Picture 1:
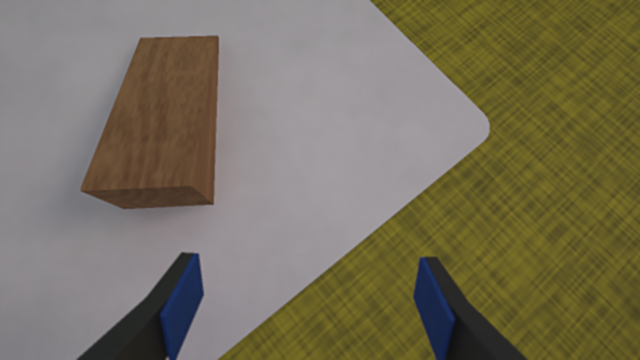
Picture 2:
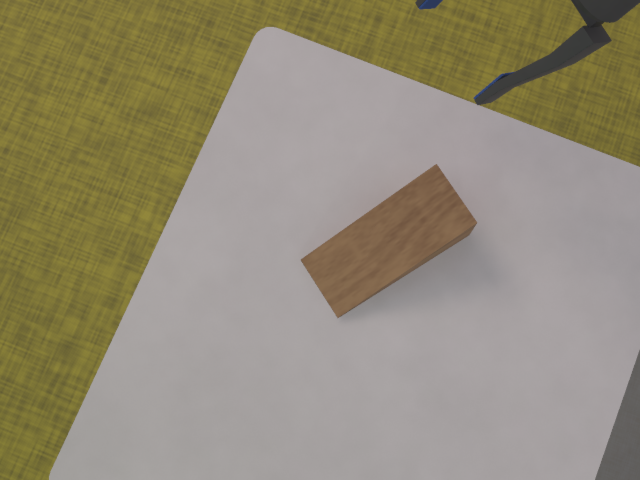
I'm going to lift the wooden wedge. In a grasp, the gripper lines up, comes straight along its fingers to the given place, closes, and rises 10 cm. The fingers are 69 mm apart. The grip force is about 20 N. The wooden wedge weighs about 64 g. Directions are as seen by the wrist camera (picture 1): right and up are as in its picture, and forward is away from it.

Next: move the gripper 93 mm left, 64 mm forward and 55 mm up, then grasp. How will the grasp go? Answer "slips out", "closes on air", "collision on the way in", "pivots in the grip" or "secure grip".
collision on the way in

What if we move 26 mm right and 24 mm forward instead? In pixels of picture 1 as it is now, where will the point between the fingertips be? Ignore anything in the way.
(377, 258)

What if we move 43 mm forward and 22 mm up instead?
(312, 200)
